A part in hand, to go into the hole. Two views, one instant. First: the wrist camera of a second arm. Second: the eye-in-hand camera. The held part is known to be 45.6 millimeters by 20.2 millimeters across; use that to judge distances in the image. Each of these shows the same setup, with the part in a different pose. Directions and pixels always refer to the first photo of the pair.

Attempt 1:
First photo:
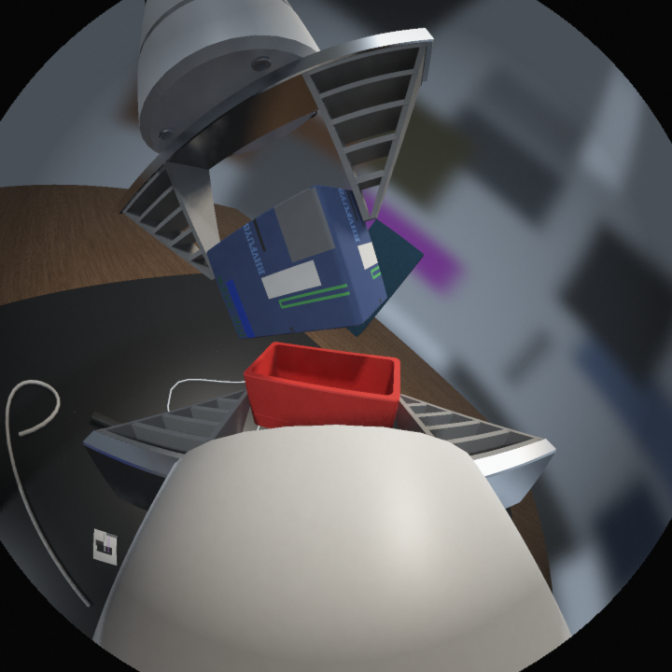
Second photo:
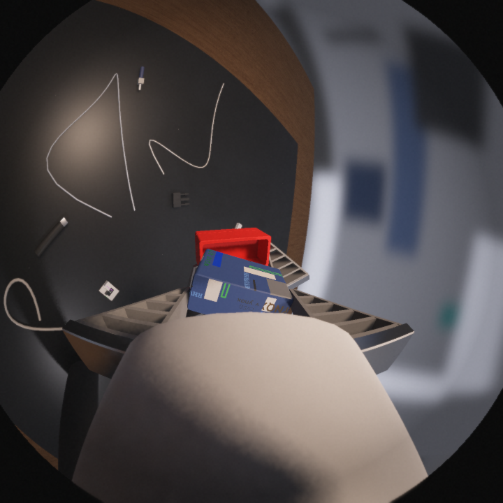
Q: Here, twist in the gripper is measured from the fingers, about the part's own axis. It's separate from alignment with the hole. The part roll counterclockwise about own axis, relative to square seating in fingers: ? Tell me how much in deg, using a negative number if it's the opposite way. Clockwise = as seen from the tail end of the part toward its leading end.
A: -15.9

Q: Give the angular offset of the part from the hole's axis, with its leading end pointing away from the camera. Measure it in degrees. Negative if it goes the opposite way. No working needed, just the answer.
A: -7.3

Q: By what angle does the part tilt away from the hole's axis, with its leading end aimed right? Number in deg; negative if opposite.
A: 18.3

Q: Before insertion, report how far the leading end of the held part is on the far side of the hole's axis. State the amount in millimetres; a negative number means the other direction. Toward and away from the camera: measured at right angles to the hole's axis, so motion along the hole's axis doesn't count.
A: -2.2
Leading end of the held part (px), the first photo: x=306, y=320

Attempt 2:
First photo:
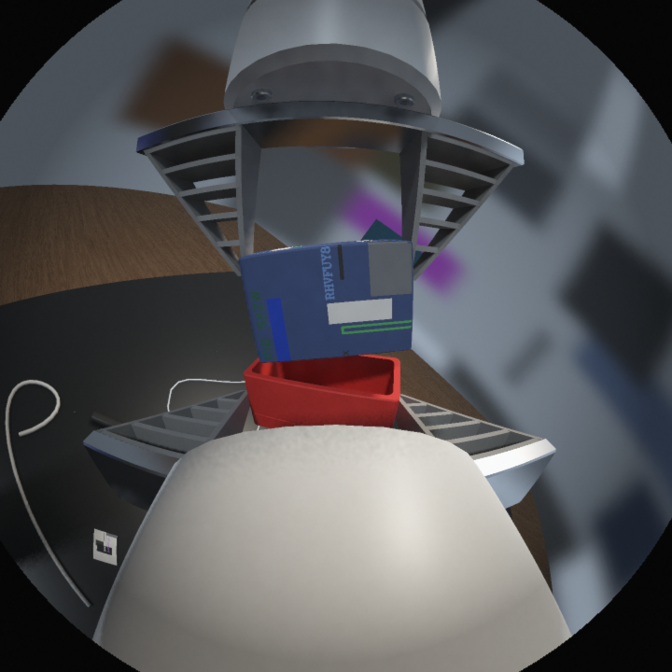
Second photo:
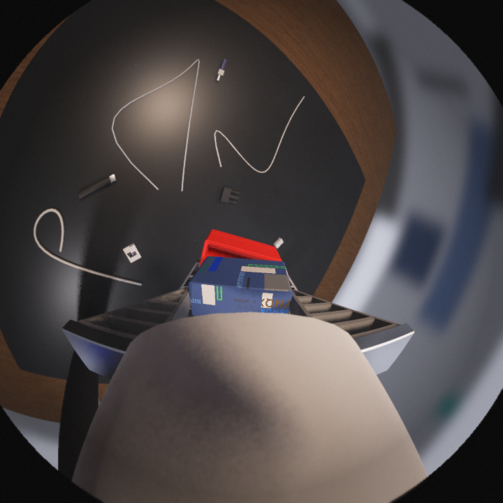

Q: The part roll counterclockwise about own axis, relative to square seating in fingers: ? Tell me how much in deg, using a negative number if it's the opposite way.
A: -0.1

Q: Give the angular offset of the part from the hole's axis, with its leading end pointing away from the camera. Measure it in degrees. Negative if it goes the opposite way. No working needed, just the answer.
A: -1.7

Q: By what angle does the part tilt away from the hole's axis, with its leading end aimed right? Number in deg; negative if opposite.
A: 6.3

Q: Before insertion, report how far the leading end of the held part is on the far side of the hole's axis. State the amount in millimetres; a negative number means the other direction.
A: 0.6
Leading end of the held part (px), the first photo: x=334, y=343
